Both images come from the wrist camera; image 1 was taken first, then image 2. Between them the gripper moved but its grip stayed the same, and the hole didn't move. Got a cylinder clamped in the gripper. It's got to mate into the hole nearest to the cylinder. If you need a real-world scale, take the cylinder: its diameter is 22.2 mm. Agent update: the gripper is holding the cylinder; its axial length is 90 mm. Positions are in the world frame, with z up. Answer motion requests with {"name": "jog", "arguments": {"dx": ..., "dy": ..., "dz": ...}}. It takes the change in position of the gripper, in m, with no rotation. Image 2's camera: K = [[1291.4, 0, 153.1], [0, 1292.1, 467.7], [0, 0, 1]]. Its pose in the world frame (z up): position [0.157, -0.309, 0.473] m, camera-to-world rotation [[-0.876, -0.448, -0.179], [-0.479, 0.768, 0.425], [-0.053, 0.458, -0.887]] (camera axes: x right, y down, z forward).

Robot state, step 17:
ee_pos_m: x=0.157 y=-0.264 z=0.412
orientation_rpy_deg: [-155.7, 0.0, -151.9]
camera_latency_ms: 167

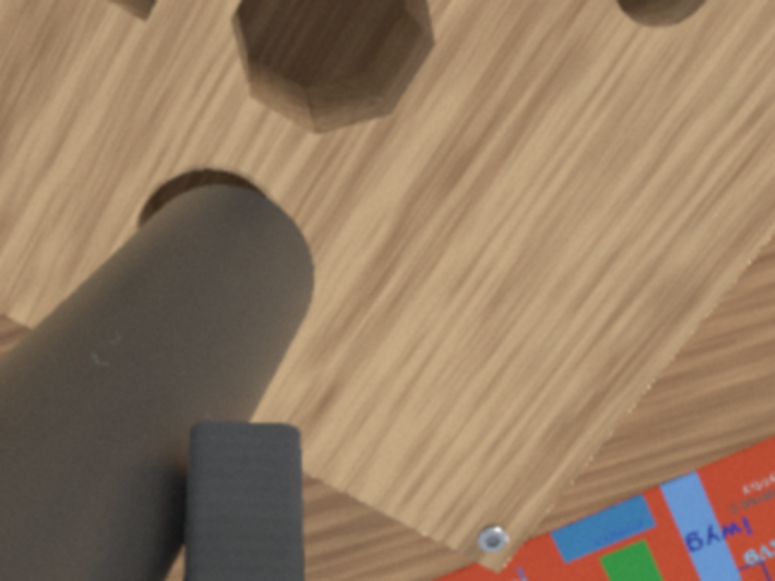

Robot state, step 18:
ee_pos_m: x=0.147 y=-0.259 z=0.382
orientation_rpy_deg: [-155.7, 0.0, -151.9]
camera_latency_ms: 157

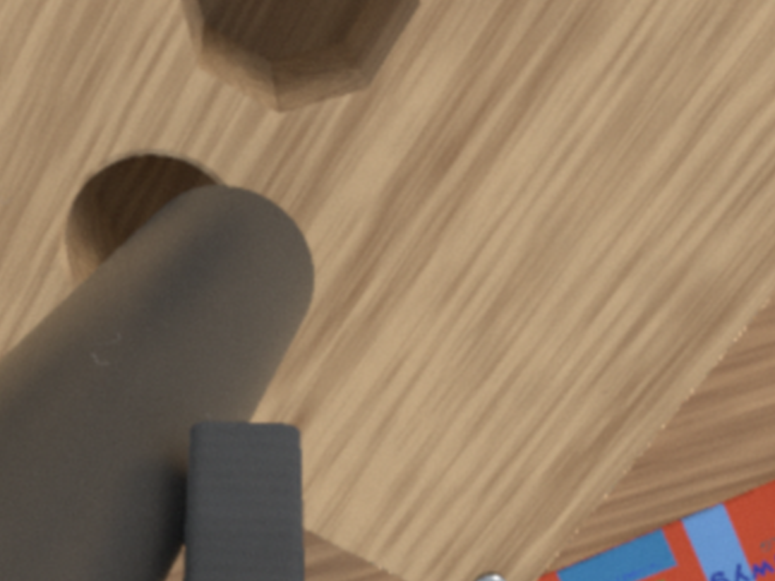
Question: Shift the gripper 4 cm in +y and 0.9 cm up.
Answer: {"name": "jog", "arguments": {"dx": 0.000, "dy": 0.040, "dz": 0.009}}
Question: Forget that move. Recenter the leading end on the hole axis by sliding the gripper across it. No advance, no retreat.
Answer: {"name": "jog", "arguments": {"dx": 0.009, "dy": 0.004, "dz": 0.000}}
